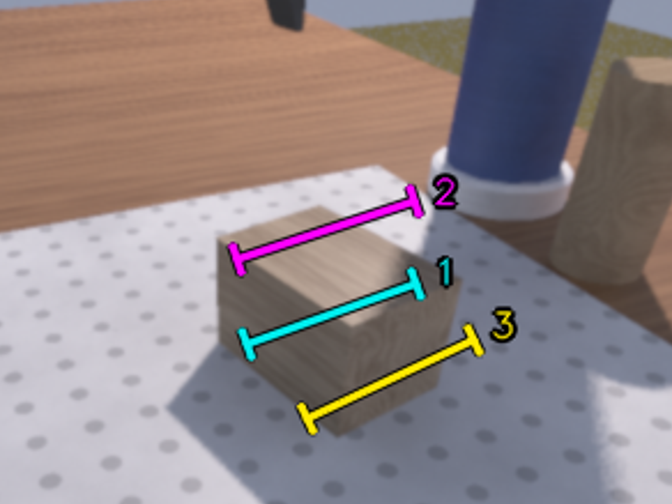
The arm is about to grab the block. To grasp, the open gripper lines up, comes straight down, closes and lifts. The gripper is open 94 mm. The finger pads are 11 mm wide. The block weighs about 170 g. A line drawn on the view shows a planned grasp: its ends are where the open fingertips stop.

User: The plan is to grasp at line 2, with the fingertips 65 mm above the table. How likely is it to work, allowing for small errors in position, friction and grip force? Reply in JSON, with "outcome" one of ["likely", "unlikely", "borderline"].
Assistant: {"outcome": "unlikely"}
